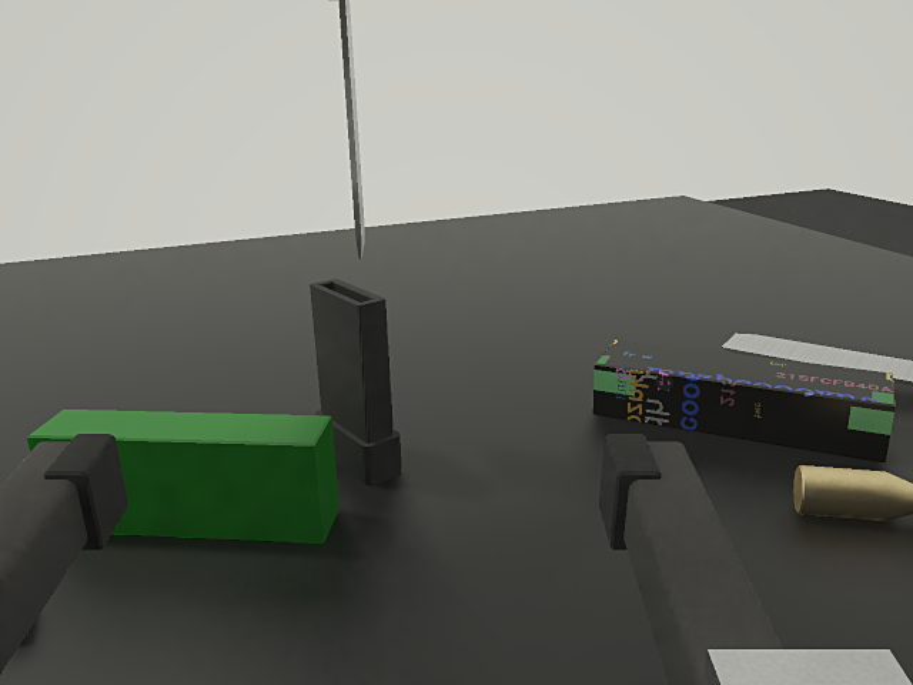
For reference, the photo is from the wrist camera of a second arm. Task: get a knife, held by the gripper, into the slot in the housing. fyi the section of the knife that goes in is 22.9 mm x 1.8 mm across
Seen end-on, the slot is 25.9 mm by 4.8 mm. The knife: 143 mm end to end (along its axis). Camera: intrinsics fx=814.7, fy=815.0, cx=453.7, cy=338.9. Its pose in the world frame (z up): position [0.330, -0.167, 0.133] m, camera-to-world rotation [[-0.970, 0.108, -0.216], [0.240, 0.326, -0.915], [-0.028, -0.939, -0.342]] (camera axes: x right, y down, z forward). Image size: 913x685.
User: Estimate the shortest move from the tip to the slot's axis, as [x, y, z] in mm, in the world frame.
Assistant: [6.6, 7.8, 0.0]
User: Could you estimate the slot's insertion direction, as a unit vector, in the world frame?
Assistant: [0.00, 0.00, -1.00]
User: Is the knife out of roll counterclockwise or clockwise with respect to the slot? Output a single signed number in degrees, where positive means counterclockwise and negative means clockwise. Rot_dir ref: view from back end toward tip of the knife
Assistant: -33
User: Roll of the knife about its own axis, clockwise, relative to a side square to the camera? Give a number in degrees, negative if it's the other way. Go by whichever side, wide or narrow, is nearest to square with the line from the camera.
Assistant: 3
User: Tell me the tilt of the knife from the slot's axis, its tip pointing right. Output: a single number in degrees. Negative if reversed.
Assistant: 0
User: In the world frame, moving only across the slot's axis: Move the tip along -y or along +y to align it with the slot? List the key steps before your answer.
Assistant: Move right ≈ -5.7 mm, along [-0.99, 0.11, 0.00]
Move farther from the camera ≈ -8.4 mm, along [-0.11, -0.99, 0.00]
y: -5.7 × 0.11 + -8.4 × -0.99 = 7.7 mm
Final answer: +y
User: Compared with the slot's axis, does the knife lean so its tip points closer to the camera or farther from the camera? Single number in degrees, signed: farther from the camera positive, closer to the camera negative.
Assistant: 0
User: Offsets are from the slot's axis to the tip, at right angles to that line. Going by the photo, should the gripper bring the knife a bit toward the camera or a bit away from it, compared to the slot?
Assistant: A bit toward the camera, 8.4 mm.
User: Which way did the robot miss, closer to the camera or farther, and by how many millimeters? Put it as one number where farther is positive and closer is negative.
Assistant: +8.4 mm
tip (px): [361, 251]
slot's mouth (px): [346, 291]
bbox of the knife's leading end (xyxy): [358, 244, 364, 258]
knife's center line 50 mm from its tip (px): [350, 88]
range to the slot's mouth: 26.0 cm
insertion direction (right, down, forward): [0.03, 0.94, 0.34]
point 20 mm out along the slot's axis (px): [341, 228]
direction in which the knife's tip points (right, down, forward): [0.03, 0.94, 0.34]
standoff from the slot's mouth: 10.6 mm
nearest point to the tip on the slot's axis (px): [343, 258]
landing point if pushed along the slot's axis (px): [363, 282]
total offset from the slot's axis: 10.2 mm
